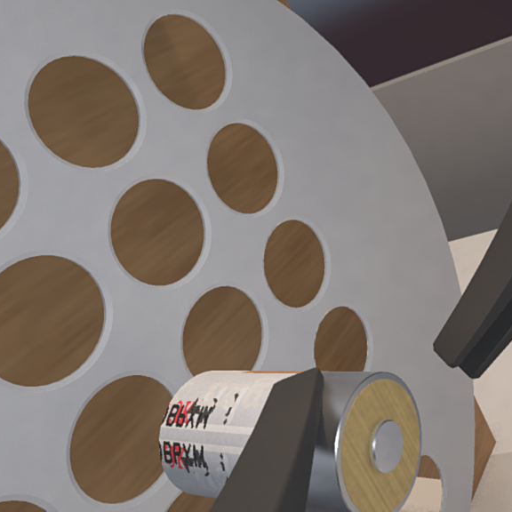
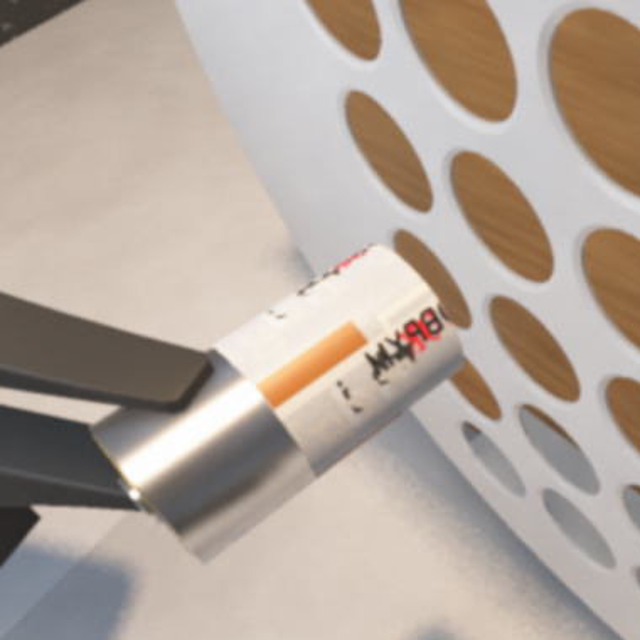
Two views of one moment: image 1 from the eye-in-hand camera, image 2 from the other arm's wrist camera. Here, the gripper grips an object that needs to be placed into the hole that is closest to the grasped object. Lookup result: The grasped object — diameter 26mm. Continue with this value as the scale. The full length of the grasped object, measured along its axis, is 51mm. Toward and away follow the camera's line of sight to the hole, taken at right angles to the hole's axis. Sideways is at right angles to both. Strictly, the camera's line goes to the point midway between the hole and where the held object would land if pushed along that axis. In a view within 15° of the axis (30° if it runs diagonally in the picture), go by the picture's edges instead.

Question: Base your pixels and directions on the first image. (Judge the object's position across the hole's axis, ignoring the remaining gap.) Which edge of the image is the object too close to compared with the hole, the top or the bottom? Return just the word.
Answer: top
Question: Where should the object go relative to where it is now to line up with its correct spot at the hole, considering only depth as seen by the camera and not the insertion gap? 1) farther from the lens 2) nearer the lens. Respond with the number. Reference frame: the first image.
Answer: 2
